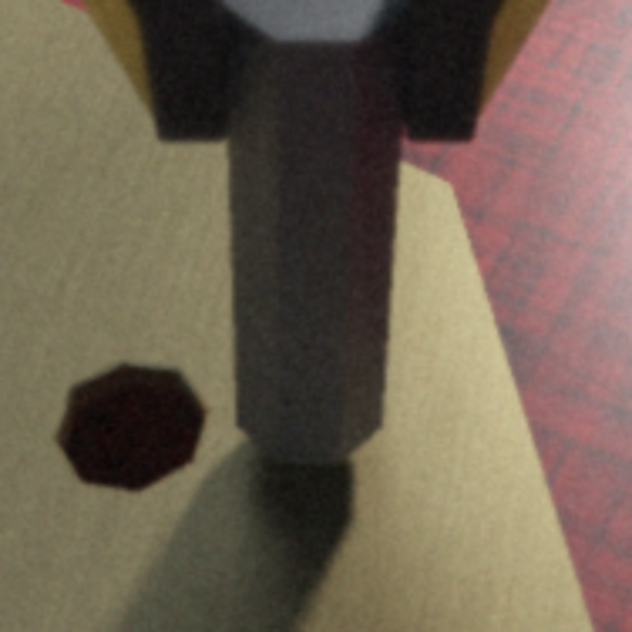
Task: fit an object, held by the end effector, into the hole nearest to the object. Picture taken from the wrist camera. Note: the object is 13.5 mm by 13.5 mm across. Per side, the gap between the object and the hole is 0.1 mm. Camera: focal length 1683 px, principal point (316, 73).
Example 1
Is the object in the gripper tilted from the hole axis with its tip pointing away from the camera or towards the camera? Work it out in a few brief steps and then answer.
If it were straight, the object would be seen about 34° from end-on
It's seen about 37° from end-on
Its rear end leans 37 - 34 = 3° away from the camera, so its tip points towards the camera
=> Towards

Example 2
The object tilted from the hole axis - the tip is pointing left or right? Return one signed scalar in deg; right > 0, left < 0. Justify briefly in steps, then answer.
Tip at (309, 402)
30 mm back along its center line: (313, 173)
If it were straight, that would be at (289, 190)
The difference has a component of 27.5 px right
At about 12.4 px/mm, that's 27.5 / 12.4 = 2.2 mm
Its rear end leans asin(2.2 / 30) = 4° that way, so its tip points left
=> -4

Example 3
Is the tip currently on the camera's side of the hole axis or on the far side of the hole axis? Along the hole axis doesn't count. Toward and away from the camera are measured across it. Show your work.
Tip at (309, 402), hole at (130, 423)
Gap along the axis ≈ 5.9 mm
Pushed straight in, it lands at (313, 437)
Its miss has a component of 46.3 px towards the camera
Scale that way ≈ 8.89 px/mm
Offset = 46.3 / 8.89 = 5.2 mm
=> Camera's side

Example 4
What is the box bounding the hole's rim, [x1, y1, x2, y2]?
[57, 362, 204, 488]

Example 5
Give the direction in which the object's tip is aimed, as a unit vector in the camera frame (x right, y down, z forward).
[-0.01, 0.74, 0.67]
